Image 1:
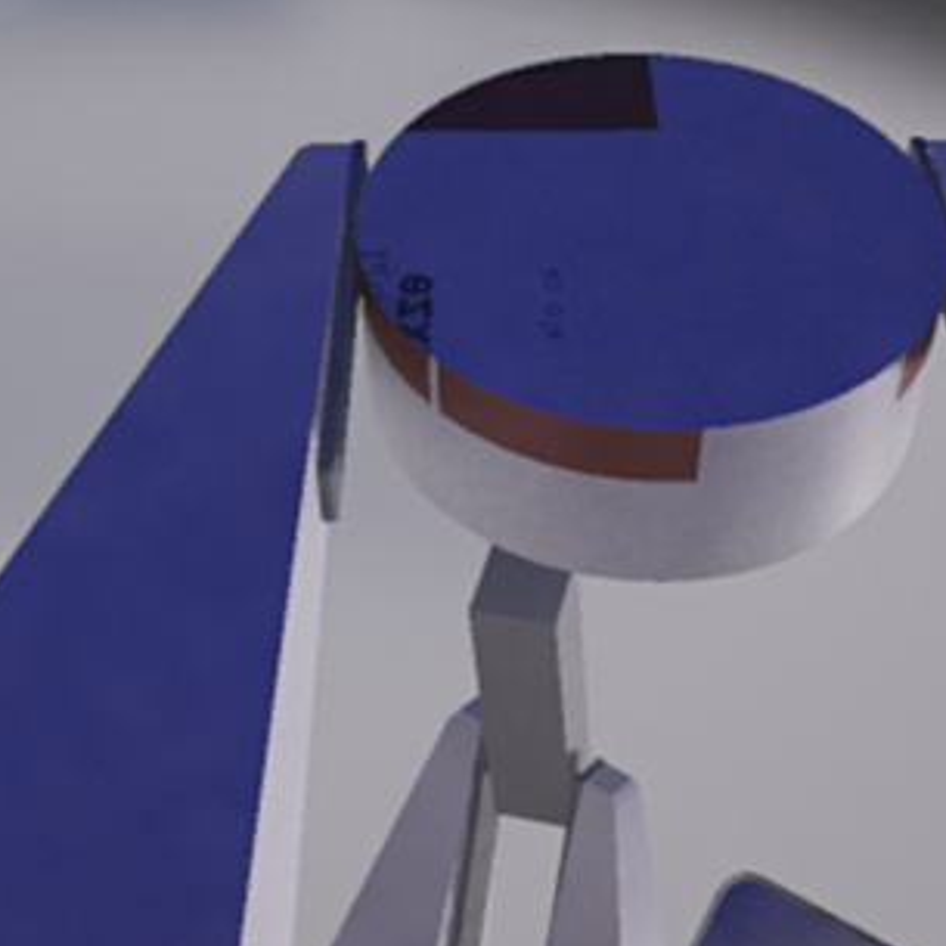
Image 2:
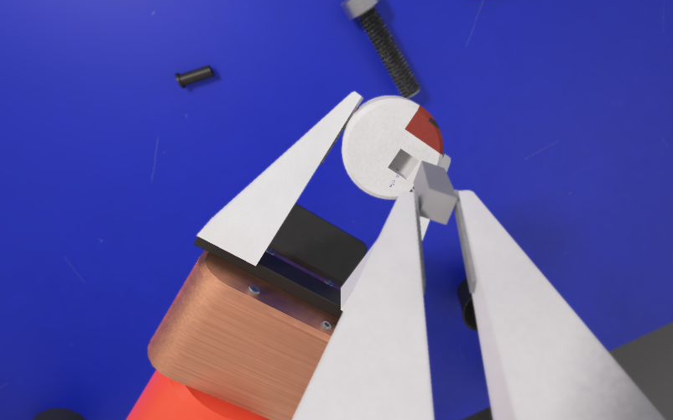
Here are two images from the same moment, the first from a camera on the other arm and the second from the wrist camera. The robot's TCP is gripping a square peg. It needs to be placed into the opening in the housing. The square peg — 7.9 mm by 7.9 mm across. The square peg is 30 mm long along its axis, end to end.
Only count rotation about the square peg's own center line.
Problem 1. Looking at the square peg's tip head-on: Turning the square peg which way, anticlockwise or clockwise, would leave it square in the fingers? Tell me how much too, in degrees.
Clockwise, 21°

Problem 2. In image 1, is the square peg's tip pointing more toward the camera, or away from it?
Toward

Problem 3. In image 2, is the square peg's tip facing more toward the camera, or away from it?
Away
